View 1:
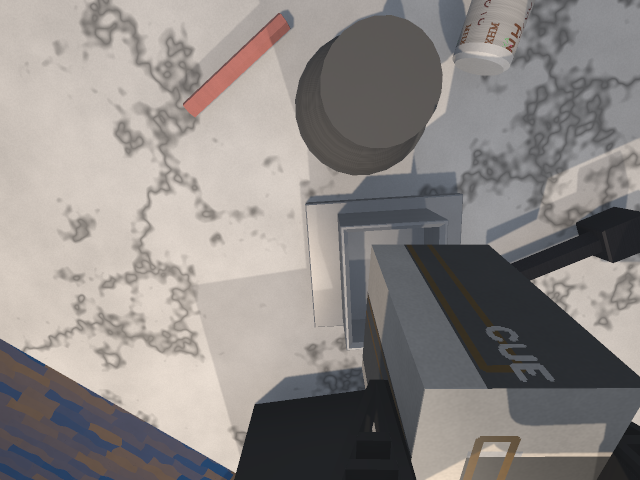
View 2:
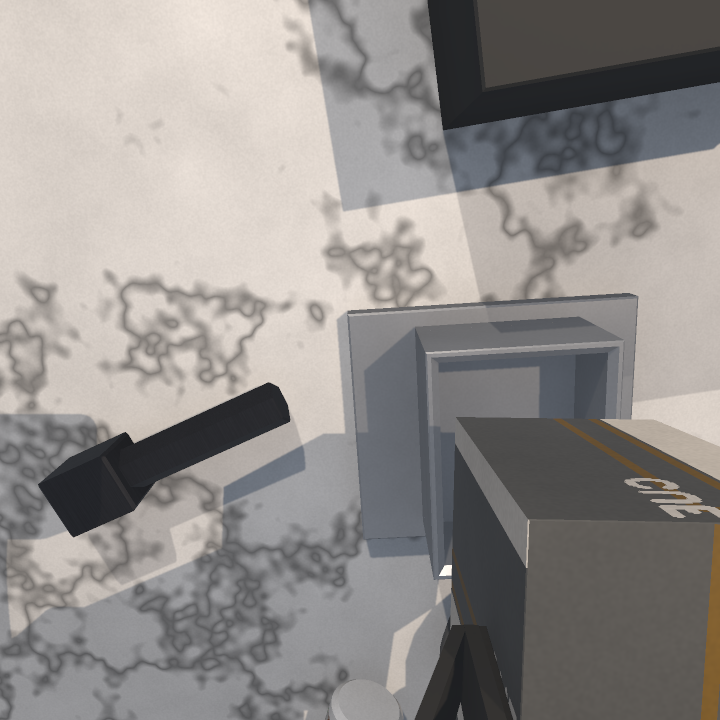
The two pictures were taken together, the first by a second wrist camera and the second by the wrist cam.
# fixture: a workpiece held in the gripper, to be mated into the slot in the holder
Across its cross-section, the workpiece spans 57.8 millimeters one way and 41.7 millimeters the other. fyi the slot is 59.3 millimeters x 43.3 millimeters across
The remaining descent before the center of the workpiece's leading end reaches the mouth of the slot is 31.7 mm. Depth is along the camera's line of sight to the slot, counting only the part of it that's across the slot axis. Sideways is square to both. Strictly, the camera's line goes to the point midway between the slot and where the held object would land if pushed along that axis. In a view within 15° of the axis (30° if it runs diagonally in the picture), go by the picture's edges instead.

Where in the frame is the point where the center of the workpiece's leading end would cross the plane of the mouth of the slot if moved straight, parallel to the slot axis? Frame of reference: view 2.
[513, 483]

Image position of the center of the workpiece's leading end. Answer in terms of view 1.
[419, 311]

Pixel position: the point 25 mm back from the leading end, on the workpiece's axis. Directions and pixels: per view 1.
[441, 359]

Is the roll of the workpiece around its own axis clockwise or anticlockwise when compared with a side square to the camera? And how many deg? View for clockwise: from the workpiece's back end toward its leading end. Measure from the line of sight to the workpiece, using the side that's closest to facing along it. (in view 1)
Clockwise, 28°

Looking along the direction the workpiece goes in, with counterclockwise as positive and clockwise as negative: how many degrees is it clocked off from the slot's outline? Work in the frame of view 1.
-4°

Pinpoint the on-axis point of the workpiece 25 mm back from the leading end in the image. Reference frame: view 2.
[589, 607]

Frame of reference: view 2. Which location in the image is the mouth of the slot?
[524, 467]

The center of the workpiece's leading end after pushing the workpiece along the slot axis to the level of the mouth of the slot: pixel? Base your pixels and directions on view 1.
[400, 280]

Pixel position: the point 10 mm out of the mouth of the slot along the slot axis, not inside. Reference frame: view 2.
[534, 484]

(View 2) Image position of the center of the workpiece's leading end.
[548, 549]

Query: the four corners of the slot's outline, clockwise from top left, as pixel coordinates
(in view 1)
[348, 233], [441, 227], [437, 340], [352, 344]

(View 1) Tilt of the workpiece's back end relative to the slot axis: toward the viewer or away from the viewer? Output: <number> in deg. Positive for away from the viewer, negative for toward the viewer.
9

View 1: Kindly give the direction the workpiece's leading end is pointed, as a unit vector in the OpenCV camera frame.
[-0.01, -0.41, 0.91]

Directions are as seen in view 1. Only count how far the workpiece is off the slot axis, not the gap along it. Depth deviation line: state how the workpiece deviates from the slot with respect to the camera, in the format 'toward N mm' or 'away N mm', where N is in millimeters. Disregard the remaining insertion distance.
toward 2.8 mm

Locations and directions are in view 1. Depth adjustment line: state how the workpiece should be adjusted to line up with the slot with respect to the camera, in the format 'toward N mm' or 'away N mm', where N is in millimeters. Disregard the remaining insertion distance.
away 2.8 mm

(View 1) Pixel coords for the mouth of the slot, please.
[394, 289]

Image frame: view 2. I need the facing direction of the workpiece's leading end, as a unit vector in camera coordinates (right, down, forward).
[0.03, -0.10, 0.99]
